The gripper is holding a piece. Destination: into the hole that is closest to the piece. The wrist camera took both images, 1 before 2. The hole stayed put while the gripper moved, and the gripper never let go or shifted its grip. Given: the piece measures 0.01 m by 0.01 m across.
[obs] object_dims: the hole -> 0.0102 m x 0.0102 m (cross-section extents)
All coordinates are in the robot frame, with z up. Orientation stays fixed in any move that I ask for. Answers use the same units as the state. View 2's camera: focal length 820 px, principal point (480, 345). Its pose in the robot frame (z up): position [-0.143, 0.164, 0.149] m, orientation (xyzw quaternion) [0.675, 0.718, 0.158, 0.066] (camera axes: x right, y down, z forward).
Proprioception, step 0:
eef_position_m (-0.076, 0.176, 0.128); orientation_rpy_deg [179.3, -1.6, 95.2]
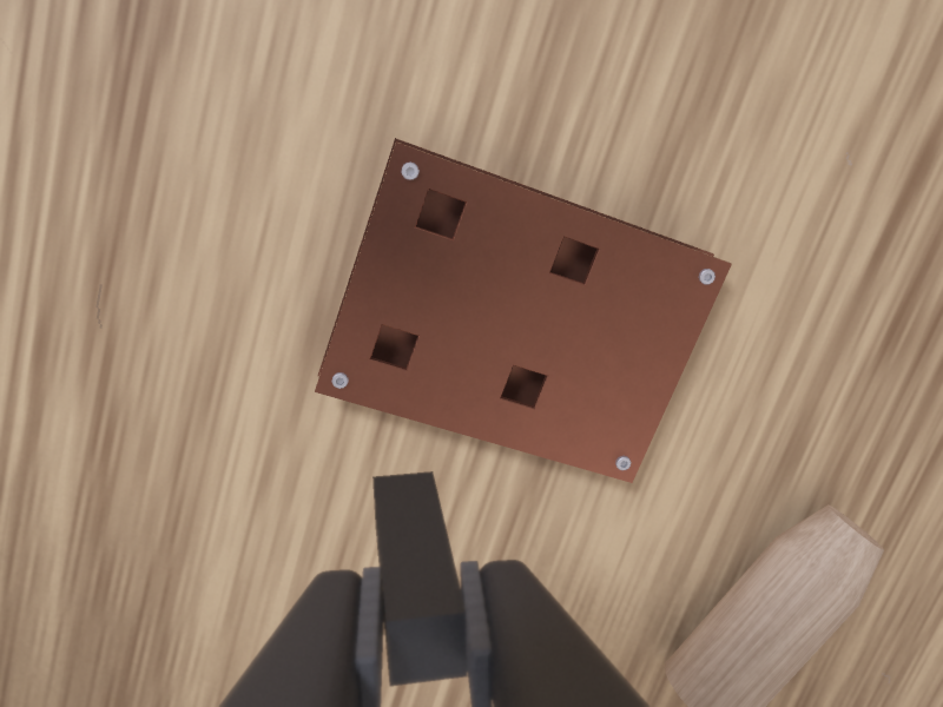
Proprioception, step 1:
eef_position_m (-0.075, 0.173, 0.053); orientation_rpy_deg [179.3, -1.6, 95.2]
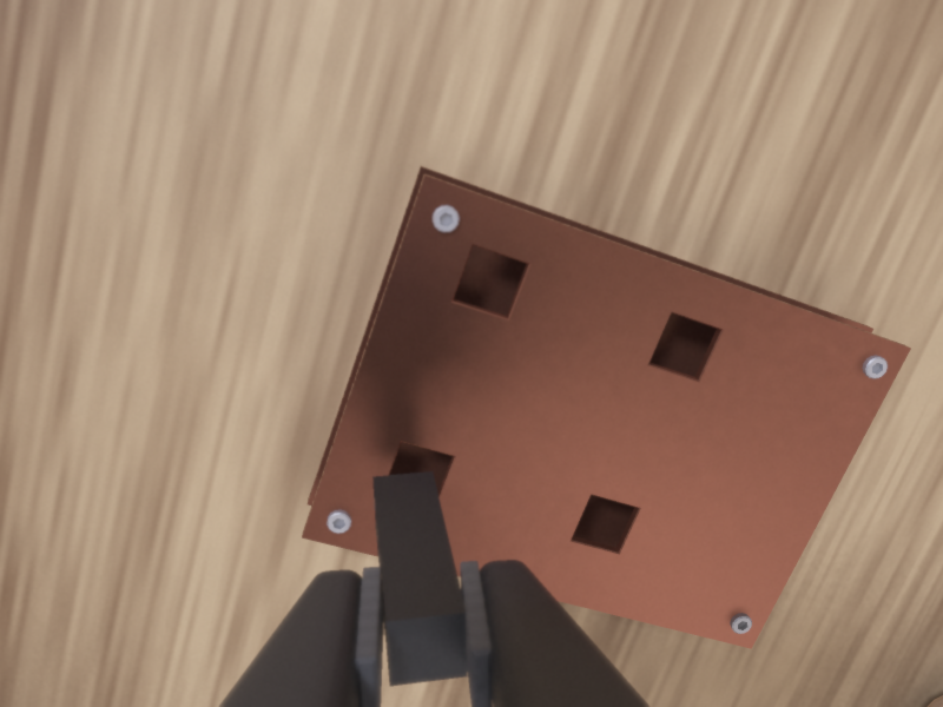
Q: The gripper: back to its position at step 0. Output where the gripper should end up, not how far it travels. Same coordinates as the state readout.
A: (-0.076, 0.176, 0.128)
